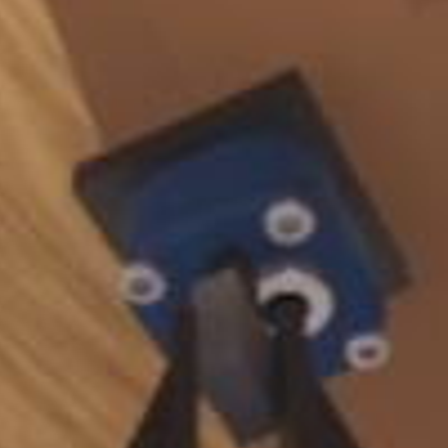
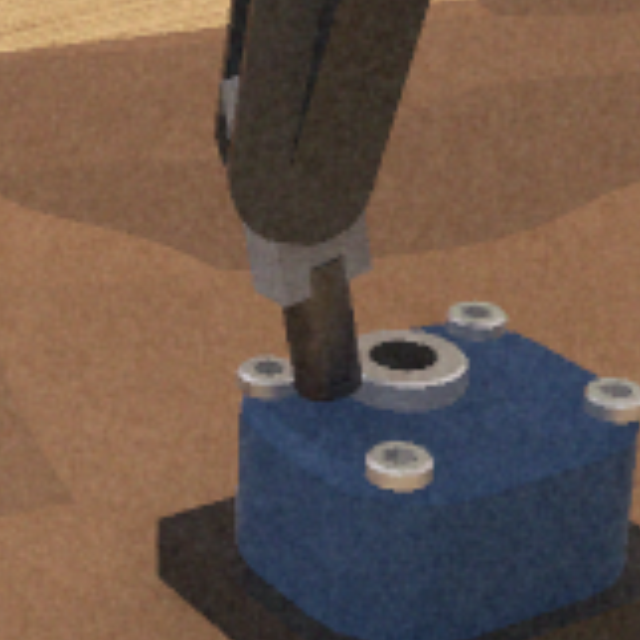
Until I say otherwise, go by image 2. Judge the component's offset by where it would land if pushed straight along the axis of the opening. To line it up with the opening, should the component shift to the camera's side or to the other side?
the other side

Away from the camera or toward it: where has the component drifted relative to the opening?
Toward it

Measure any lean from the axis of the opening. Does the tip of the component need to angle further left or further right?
Further left

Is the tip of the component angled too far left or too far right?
Too far right

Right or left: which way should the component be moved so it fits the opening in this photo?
right

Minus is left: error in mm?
-7.7 mm

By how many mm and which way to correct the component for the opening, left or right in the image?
7.7 mm right
